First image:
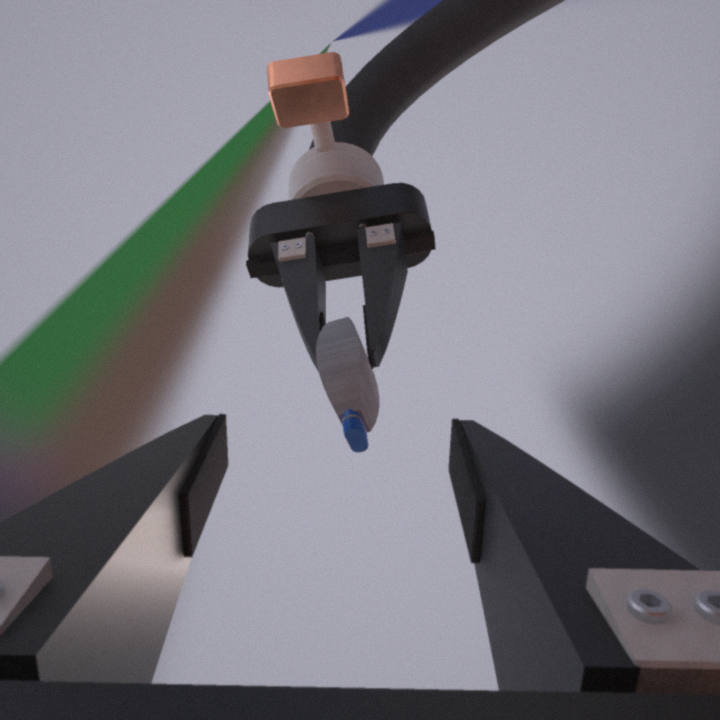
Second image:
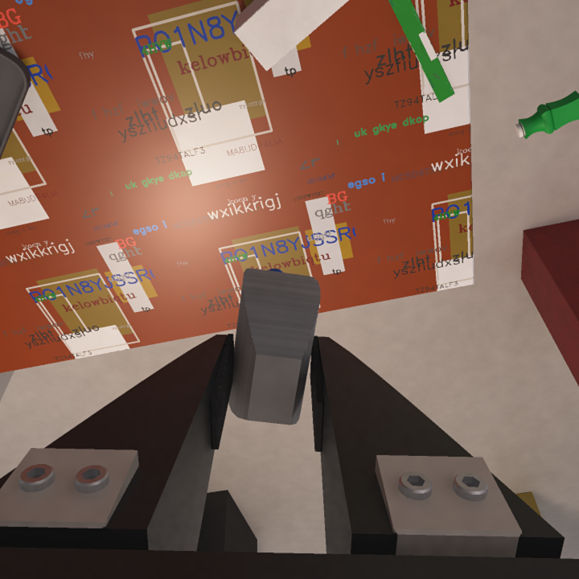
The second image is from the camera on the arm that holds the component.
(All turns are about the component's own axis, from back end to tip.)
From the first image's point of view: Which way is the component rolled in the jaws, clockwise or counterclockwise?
counterclockwise
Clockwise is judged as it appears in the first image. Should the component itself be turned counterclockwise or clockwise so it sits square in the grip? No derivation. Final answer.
clockwise
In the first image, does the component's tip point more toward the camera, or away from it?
toward
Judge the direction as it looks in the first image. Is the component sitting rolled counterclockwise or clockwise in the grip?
counterclockwise
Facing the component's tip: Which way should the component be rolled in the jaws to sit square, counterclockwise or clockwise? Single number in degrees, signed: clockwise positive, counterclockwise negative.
+7.3
